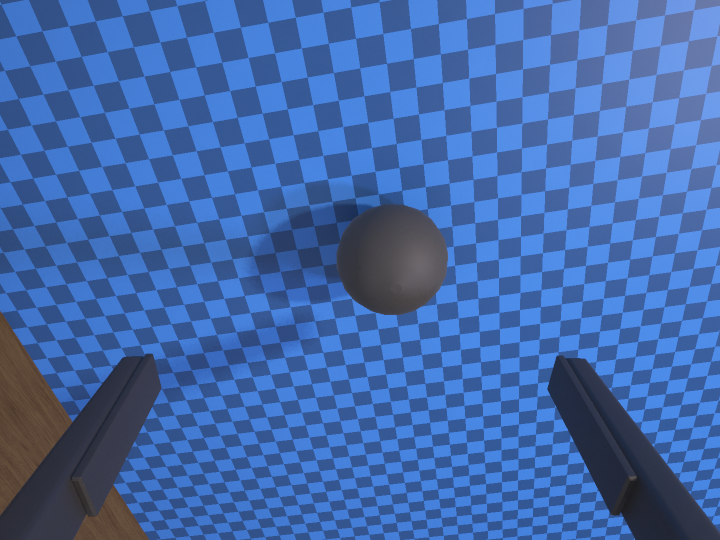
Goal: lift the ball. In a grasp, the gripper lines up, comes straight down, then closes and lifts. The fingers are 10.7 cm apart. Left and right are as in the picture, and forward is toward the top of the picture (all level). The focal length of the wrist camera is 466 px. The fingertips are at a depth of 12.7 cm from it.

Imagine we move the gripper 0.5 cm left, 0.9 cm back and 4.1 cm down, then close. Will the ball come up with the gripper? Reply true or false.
false
